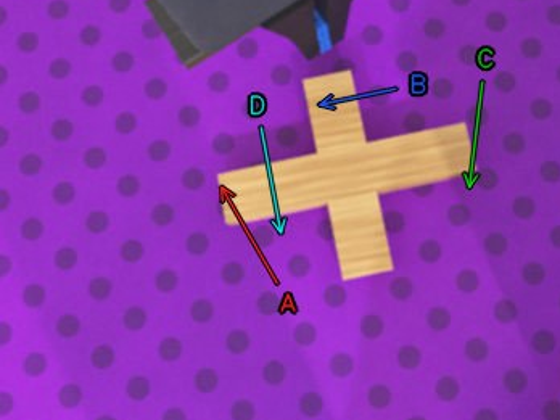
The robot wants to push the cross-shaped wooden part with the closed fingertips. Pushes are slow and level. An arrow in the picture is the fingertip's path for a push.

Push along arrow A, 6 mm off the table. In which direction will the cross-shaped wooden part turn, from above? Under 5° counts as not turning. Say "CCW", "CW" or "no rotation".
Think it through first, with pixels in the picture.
The push goes from [277, 283] to [221, 187].
In the picture, it goes mostly up.
The center of mass is at [347, 174].
The push's line passes left of the center of mass.
Pushing up, left of the center of mass, turns it clockwise.
Answer: CW
